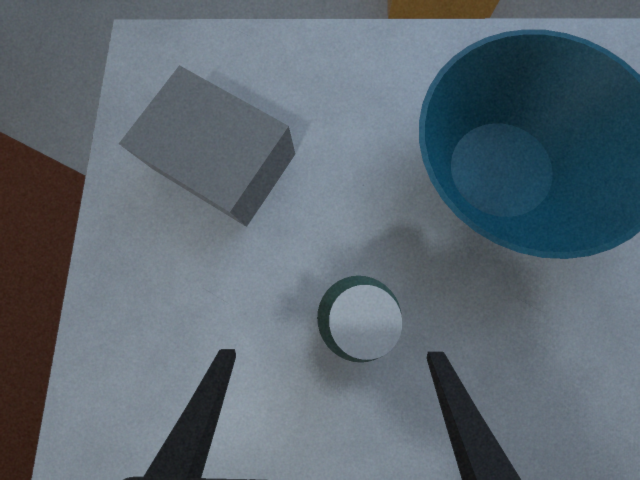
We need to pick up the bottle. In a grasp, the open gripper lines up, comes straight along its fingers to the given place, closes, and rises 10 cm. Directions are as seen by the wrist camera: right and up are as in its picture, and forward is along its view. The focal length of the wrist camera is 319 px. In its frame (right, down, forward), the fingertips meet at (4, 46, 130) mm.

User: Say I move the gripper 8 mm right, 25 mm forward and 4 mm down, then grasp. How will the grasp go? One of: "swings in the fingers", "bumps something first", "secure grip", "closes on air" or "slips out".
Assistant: slips out
